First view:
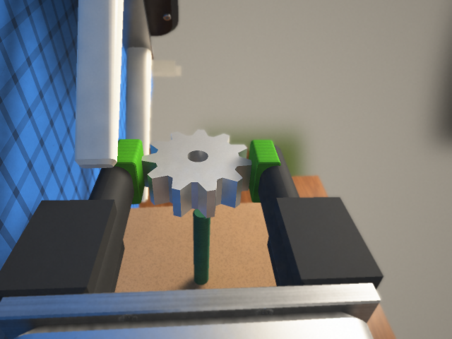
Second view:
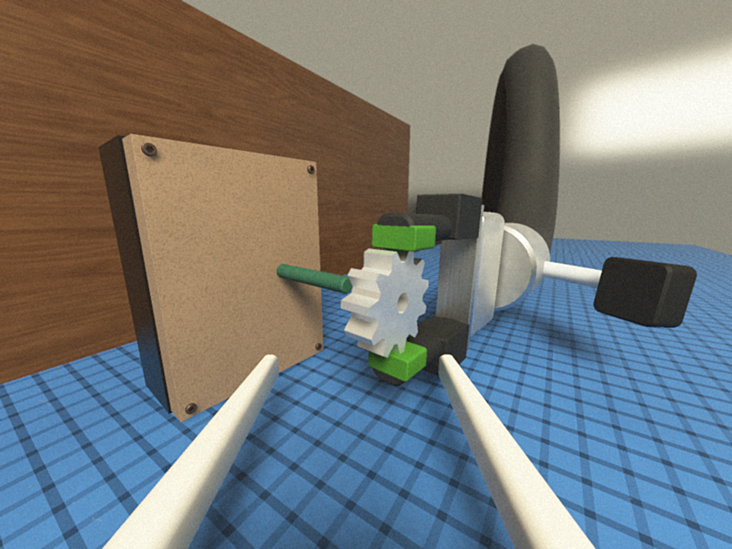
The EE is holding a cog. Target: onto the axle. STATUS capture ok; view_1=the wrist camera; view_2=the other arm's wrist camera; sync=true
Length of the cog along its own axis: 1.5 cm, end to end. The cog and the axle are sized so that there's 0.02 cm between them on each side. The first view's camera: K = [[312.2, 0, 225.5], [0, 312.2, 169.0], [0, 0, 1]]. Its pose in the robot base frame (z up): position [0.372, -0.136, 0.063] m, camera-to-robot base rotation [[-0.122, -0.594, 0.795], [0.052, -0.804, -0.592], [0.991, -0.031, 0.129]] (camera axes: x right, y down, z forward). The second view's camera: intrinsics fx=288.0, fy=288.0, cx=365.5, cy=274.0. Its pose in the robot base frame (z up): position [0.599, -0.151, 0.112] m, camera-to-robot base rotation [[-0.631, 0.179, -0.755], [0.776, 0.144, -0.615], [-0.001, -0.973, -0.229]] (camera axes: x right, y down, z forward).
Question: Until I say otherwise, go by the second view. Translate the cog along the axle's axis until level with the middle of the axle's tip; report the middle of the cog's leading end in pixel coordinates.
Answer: [346, 289]
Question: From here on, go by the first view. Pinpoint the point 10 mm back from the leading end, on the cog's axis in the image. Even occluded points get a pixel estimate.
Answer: [197, 165]
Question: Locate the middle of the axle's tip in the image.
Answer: [201, 212]
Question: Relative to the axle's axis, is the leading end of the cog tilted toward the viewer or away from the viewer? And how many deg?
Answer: 0 degrees
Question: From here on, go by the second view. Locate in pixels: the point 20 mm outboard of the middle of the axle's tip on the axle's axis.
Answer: [377, 292]
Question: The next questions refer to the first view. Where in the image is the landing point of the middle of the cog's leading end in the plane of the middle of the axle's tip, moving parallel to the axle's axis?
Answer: [197, 211]
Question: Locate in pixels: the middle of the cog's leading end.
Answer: [197, 181]
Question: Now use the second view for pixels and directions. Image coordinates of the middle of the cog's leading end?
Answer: [376, 296]
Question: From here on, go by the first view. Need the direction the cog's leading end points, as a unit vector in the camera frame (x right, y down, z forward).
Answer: [-0.05, 0.80, 0.59]
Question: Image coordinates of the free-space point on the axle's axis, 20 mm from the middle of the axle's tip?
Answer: [202, 182]
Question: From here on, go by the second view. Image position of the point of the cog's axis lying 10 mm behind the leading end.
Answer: [393, 300]
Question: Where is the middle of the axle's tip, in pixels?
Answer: [347, 285]
